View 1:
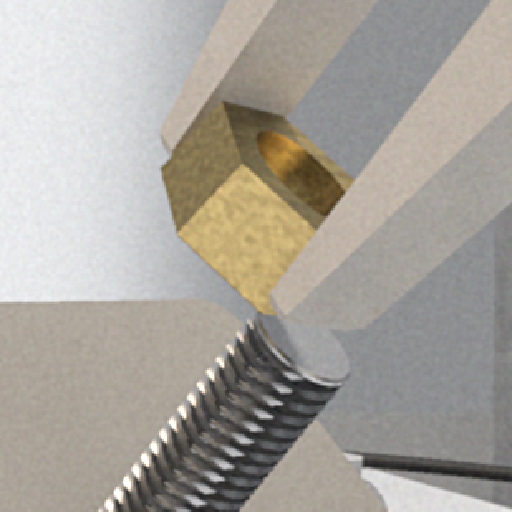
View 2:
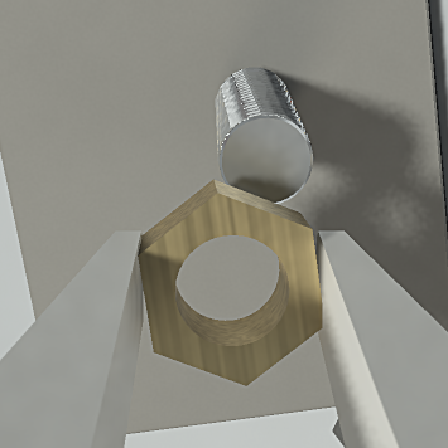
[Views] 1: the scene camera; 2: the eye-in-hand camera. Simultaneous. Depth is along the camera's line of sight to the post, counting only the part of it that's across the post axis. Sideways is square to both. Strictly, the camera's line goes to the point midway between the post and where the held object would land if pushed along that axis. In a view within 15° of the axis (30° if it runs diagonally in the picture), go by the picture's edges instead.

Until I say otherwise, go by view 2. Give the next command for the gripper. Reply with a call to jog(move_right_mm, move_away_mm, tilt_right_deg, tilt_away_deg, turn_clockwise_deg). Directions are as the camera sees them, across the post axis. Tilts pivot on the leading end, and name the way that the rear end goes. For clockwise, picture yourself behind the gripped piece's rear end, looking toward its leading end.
jog(8.6, -14.4, -3, 6, 0)

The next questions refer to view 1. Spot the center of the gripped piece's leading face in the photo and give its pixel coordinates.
[240, 245]

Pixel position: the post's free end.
[304, 339]

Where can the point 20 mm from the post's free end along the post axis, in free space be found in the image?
[387, 236]

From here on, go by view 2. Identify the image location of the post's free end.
[266, 161]

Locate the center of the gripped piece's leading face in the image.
[226, 269]

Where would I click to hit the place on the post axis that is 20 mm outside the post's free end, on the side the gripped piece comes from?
[274, 194]

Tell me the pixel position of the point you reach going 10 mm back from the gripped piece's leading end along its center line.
[230, 285]

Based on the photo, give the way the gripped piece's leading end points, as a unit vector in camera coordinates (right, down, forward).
[-0.05, -0.18, 0.98]

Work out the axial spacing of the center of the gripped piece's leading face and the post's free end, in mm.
9.4 mm

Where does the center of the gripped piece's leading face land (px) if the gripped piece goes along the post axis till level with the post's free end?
[225, 250]

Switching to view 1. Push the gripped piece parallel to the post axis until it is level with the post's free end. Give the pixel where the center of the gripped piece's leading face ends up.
[203, 294]

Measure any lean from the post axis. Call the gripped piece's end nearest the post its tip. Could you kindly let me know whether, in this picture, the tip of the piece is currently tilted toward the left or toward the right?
The tip is tilted toward the left.

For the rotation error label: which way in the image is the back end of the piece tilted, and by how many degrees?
Right, 6°
